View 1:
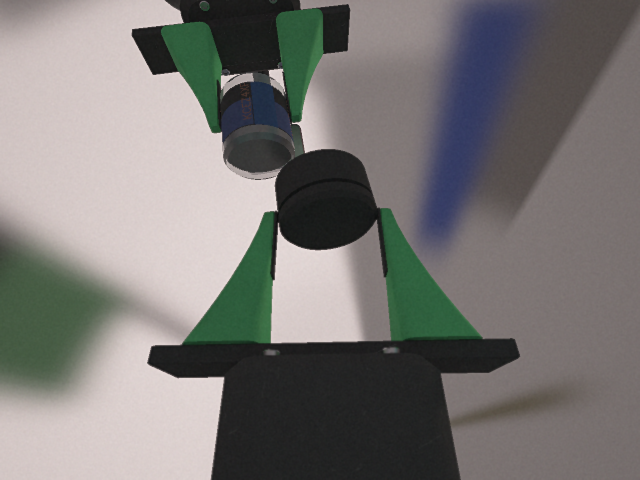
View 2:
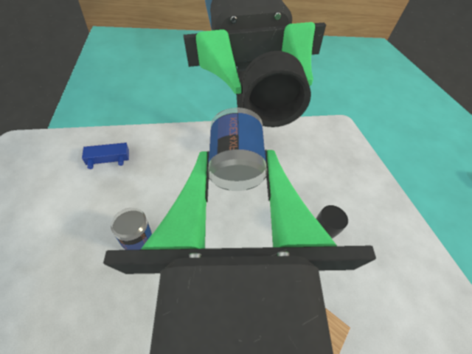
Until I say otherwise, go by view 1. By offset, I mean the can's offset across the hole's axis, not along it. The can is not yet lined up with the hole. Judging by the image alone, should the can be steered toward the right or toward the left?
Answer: Toward the right

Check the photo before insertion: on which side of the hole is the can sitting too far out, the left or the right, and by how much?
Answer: The left, 25 mm

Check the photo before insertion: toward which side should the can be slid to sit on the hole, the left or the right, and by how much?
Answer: The right, 25 mm

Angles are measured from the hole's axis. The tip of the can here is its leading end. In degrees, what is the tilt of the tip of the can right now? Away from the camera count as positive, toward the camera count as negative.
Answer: +7.0°

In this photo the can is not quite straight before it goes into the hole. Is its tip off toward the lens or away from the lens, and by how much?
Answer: Away from the lens, 7.0°

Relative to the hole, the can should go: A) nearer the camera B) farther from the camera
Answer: B

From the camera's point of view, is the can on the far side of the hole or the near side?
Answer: The near side
